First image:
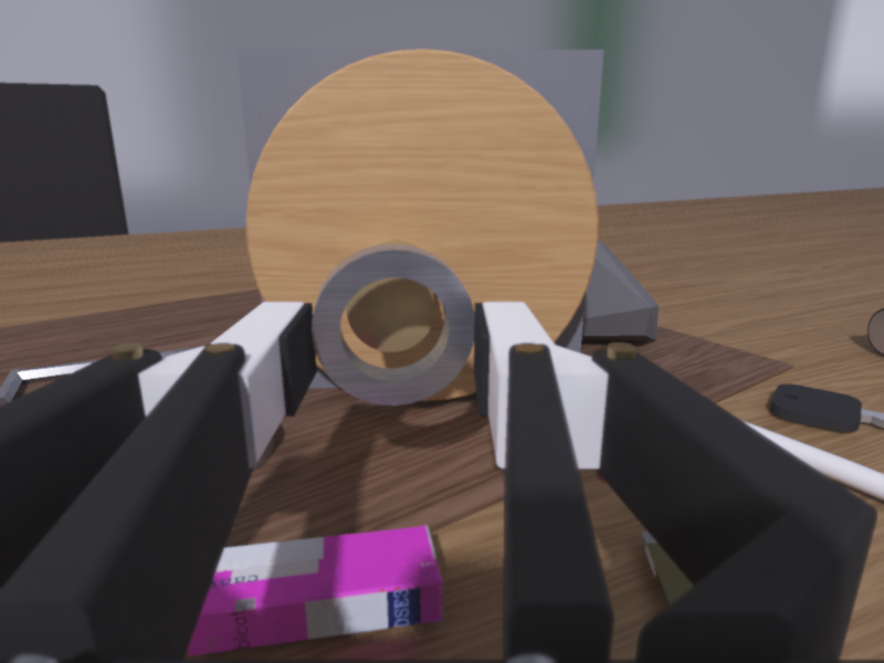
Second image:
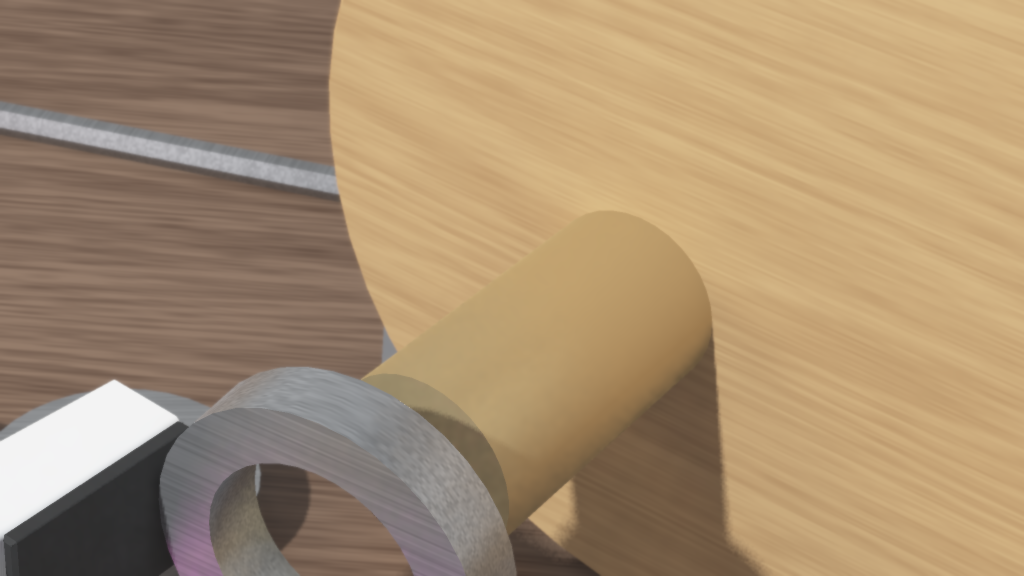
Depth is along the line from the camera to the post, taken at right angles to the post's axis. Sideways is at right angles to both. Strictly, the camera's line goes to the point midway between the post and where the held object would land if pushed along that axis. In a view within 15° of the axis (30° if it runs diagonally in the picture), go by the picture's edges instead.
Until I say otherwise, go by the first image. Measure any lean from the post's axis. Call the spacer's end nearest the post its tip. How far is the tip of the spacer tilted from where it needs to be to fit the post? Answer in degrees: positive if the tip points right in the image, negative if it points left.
-6°
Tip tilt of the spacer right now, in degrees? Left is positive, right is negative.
+6°
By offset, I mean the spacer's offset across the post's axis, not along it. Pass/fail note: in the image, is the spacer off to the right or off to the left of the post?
Off to the right
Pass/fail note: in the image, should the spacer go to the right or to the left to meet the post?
To the left
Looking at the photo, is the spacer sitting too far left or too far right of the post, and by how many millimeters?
Too far right, 0.9 mm
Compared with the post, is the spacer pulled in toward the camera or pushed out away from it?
Pulled in
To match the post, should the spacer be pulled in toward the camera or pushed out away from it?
Pushed out
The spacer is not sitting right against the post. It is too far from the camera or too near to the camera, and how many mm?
Too near to the camera, by 1.5 mm.
